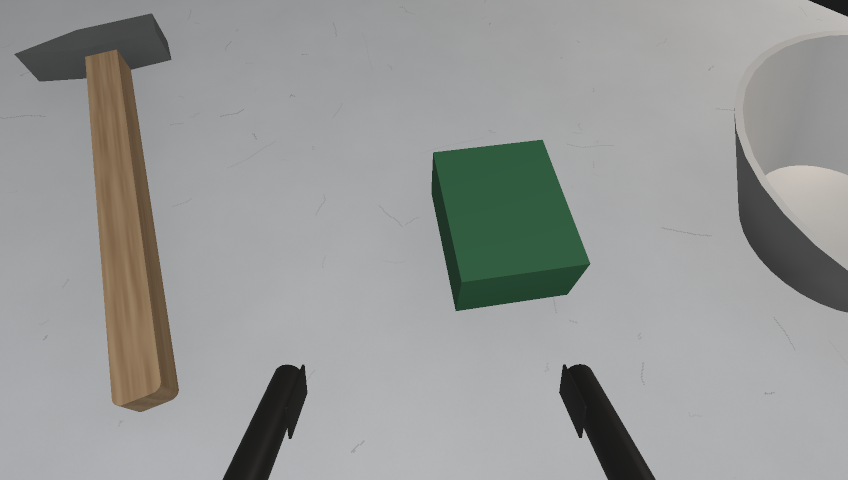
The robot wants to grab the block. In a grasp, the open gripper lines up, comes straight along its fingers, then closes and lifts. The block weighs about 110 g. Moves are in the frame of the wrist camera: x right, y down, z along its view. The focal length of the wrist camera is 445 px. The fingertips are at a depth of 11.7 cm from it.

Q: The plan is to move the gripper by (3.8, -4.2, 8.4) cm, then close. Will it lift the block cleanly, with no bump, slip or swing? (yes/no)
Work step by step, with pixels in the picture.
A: Open fingertips: (439, 228) and (587, 228)
Their height above the table: 2.4 cm
Way in: clear.
The fingers overlap it by 1.8 cm from their tips.
Width at the pads: 5.7 cm
Once gripped, the pads press on it about 10° from head-on.
Weight: about 110 g
Center of mass: (500, 223)
The pads can hold that.
Answer: yes
